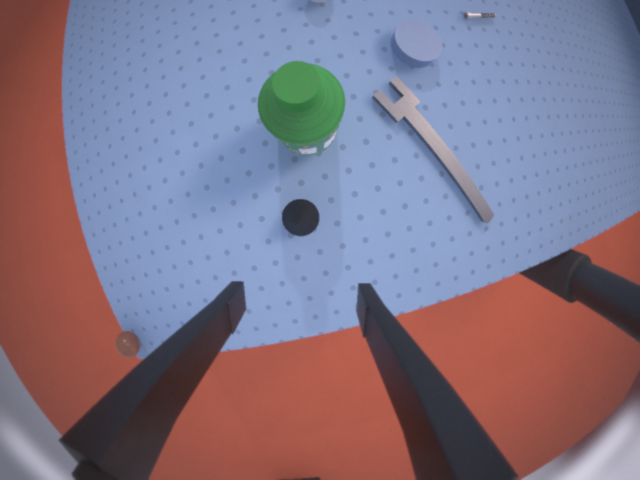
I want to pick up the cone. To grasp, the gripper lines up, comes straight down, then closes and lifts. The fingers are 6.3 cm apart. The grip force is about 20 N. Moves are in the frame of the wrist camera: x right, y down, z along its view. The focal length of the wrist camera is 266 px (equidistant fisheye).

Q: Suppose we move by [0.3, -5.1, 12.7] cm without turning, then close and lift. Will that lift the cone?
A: Yes.

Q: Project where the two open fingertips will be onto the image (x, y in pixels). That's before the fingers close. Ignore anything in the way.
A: [281, 220] and [343, 221]

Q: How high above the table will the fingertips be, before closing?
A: 2.6 cm
